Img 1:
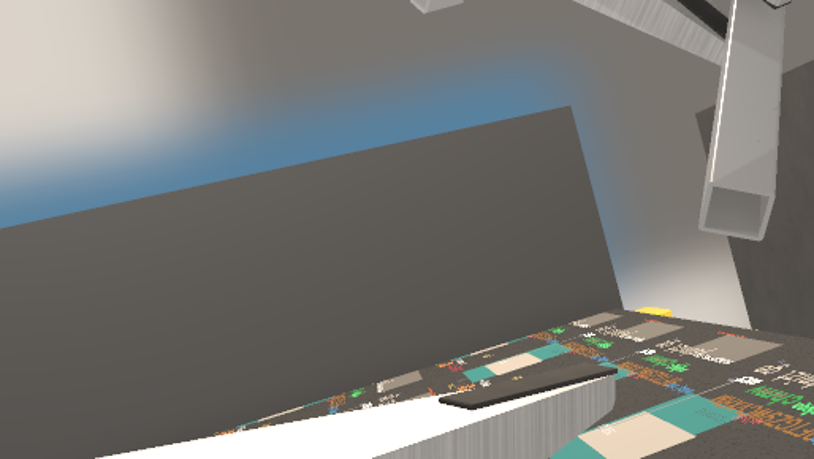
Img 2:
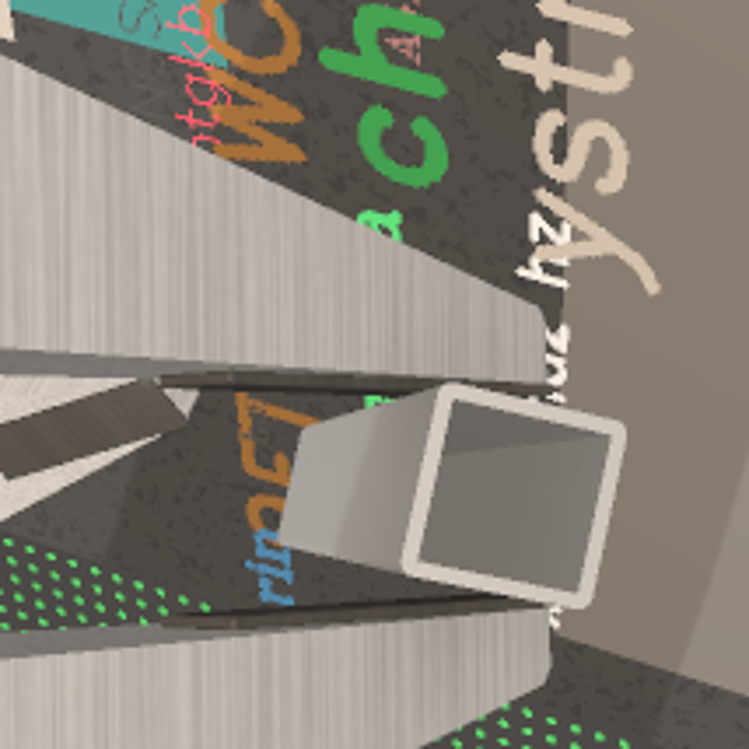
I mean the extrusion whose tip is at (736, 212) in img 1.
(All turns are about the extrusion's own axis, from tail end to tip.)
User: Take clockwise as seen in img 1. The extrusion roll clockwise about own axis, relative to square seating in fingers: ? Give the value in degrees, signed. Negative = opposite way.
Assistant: -13

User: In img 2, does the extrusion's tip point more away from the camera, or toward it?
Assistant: away
